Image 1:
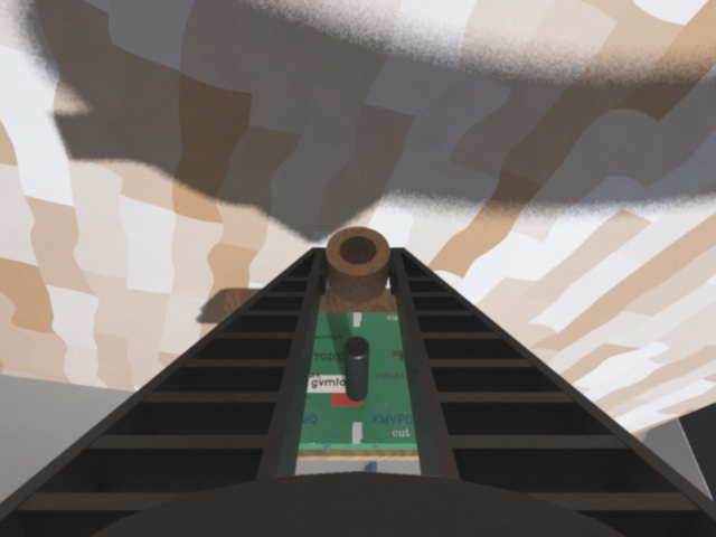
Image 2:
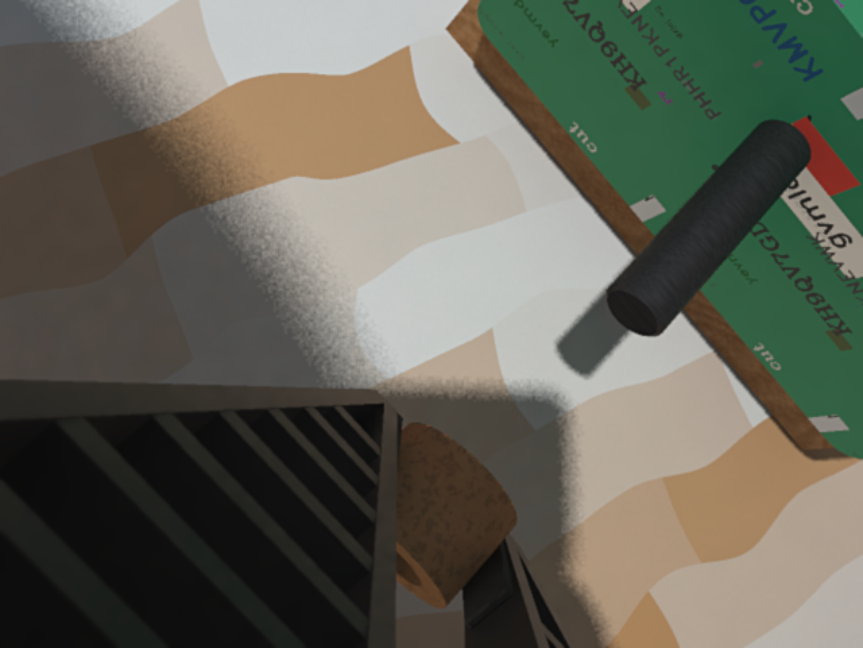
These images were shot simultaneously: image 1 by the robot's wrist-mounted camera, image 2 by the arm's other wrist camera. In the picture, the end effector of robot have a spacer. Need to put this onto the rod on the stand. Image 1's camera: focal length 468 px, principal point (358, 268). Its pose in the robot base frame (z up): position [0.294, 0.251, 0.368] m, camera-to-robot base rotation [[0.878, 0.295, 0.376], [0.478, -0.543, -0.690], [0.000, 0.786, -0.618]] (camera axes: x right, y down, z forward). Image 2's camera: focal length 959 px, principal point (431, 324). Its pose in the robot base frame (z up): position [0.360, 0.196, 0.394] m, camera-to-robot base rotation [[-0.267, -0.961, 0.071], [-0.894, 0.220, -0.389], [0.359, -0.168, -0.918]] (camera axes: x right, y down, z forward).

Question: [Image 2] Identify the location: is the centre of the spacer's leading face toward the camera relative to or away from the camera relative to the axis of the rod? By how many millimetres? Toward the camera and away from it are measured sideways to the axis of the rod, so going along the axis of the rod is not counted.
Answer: 7 mm away
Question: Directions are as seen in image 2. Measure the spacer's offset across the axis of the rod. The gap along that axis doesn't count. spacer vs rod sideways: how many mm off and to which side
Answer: 2 mm, left
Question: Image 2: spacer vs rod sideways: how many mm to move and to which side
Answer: 2 mm, right
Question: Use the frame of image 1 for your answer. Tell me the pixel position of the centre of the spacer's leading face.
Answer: (358, 278)
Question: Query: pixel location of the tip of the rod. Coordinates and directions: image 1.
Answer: (356, 346)
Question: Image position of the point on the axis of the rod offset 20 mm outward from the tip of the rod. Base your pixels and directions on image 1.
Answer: (356, 315)
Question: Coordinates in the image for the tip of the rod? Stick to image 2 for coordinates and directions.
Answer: (631, 313)
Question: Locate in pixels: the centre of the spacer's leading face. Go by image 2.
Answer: (461, 474)
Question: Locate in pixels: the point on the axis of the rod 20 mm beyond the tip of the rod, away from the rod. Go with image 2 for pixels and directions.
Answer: (537, 419)
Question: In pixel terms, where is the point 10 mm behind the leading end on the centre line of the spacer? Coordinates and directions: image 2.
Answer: (408, 532)
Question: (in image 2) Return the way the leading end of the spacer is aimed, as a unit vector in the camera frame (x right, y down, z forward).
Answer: [0.66, -0.65, 0.38]
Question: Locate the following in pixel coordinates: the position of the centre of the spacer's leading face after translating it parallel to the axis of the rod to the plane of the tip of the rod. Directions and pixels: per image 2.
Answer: (600, 320)
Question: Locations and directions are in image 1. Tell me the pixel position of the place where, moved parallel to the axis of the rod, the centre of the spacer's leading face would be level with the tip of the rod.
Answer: (358, 328)
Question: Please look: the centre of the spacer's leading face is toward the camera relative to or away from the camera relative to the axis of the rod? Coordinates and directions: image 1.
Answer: Away
